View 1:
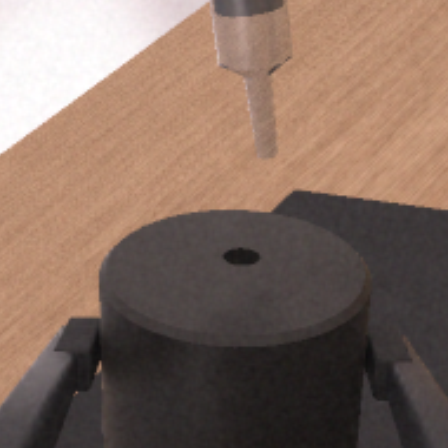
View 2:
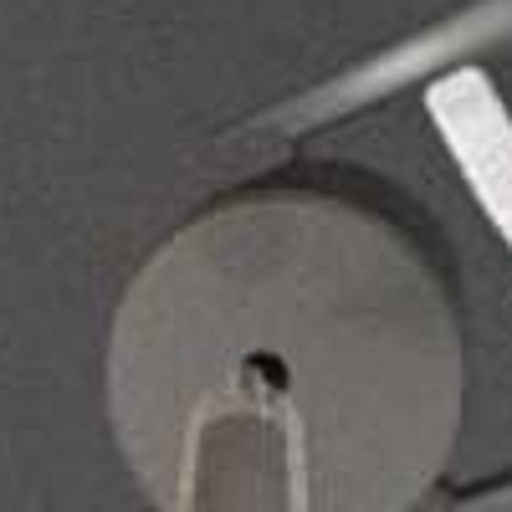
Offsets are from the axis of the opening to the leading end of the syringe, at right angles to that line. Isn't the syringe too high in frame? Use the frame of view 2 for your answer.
Yes
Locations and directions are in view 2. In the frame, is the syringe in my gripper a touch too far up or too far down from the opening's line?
up
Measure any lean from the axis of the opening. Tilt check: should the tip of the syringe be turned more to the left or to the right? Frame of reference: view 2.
right
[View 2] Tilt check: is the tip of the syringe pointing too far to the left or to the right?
left
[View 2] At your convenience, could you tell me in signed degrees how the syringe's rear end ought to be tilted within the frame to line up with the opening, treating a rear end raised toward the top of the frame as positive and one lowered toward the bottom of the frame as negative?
+7°
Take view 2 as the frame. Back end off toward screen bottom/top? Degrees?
Toward screen bottom, 7°
